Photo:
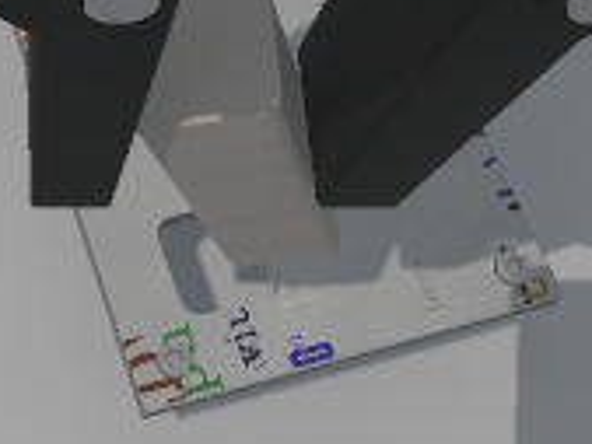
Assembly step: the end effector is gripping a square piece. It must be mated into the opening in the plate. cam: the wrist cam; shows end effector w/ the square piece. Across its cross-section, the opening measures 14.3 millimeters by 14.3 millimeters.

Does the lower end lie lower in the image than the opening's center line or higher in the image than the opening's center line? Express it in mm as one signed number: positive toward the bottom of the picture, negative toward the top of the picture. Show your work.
Lower end at [276, 208], opening at [218, 256]
Gap along the axis ≈ 28.0 mm
Pushed straight in, it lands at [228, 278]
Its miss has a component of 21.8 px toward the bottom of the picture
Scale that way ≈ 7.09 px/mm
Offset = 21.8 / 7.09 = 3.1 mm
Final answer: 3.1
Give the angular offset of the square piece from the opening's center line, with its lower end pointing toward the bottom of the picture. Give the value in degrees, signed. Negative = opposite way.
-1
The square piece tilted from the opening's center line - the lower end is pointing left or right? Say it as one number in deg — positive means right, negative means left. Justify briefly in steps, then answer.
Lower end at [276, 208]
30 mm back along its center line: [230, 116]
If it were straight, that would be at [352, 100]
The difference has a component of 117.1 px left
At about 10.55 px/mm, that's 117.1 / 10.55 = 11.1 mm
Its top leans asin(11.1 / 30) = 22° that way, so its lower end points right
Final answer: 22
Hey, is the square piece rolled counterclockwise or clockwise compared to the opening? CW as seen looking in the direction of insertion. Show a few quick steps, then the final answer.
Across its lower end, its midline runs from [220, 215] to [334, 201]
Matched to the opening, that would run from [224, 228] to [330, 187]
So it's rolled about 15° clockwise
Final answer: clockwise
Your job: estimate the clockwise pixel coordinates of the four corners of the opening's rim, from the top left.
[151, 221], [248, 196], [286, 292], [186, 319]
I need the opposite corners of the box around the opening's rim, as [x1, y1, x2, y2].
[151, 196, 286, 319]
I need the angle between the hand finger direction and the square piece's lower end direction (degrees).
22°
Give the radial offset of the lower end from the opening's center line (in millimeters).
3.2 mm
